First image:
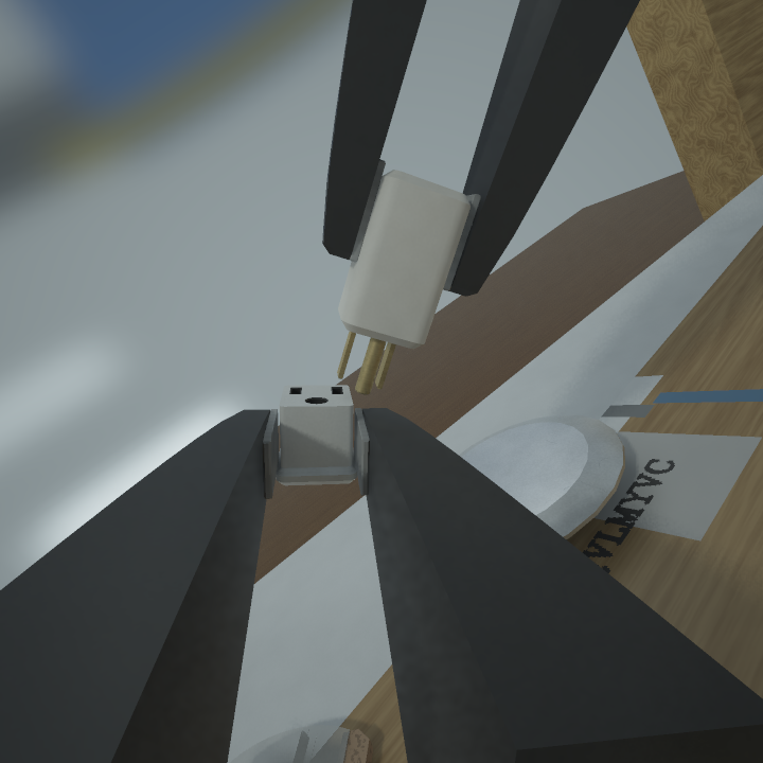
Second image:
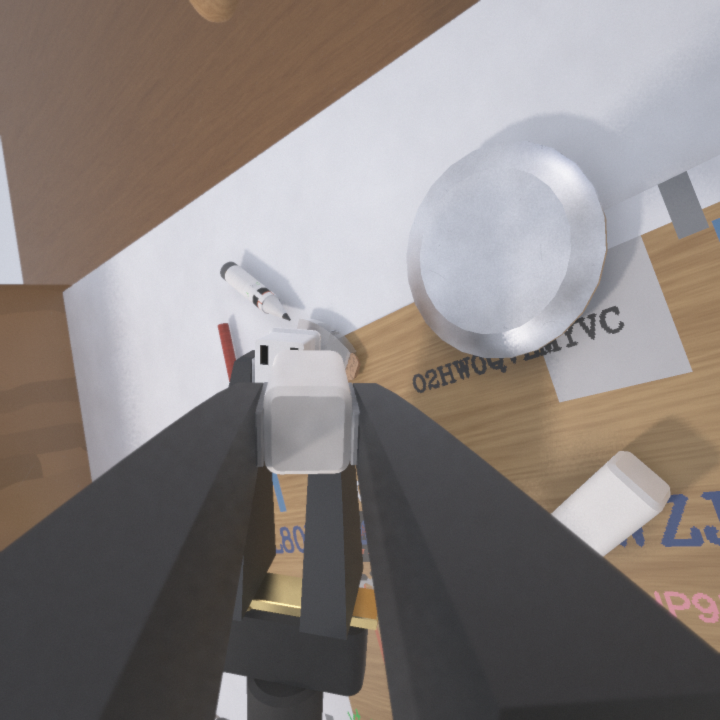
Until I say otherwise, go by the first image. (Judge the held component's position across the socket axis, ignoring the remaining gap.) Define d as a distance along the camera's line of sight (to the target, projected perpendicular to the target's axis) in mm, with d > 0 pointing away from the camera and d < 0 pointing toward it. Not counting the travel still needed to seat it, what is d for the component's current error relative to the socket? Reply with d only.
1.6

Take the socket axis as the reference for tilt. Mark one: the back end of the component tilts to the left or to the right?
right

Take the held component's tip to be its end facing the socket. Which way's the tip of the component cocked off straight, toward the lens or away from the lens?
Away

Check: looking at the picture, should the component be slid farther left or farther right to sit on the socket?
Farther left

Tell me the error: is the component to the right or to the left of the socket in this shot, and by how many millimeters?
To the right, 13.2 millimeters

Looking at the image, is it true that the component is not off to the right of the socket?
No
